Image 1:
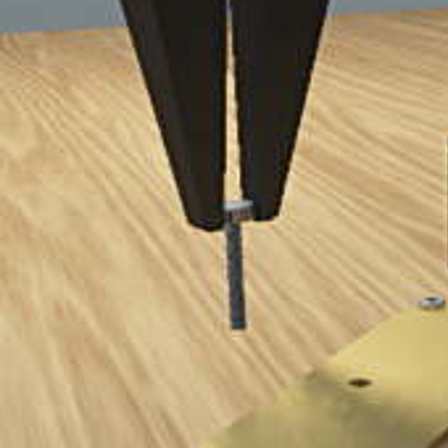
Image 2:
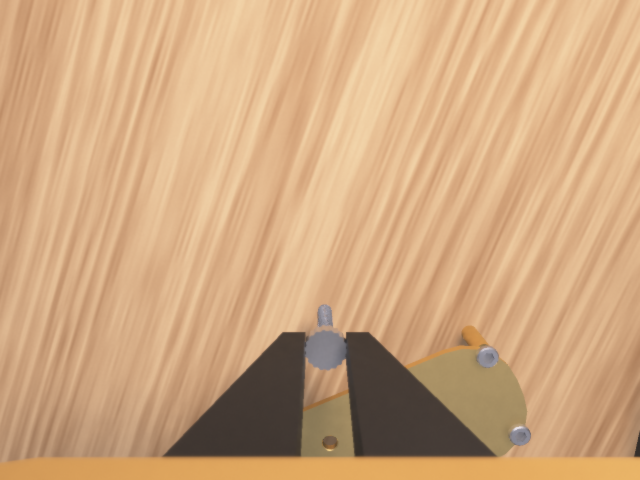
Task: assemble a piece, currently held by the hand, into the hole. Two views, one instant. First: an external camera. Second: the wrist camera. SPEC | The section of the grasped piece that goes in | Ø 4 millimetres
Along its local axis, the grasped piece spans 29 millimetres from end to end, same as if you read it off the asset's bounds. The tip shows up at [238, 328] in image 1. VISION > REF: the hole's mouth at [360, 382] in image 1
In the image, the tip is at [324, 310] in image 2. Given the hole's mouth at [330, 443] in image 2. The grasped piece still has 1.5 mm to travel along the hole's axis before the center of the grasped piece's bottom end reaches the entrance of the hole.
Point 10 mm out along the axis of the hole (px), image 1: [359, 335]
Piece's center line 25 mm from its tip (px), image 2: [325, 344]
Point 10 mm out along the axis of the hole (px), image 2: [330, 463]
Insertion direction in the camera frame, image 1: [0.03, 0.97, 0.25]
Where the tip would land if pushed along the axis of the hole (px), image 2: [324, 309]
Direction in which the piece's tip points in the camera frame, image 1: [0.04, 0.97, 0.24]
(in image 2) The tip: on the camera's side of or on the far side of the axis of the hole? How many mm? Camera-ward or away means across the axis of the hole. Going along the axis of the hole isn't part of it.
Camera's side, 41.3 mm
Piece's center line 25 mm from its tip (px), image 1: [232, 220]
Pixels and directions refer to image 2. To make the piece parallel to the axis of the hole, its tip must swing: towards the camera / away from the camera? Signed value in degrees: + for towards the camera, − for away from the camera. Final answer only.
1
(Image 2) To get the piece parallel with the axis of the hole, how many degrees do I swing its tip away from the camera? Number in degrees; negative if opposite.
-1
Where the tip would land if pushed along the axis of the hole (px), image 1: [238, 335]
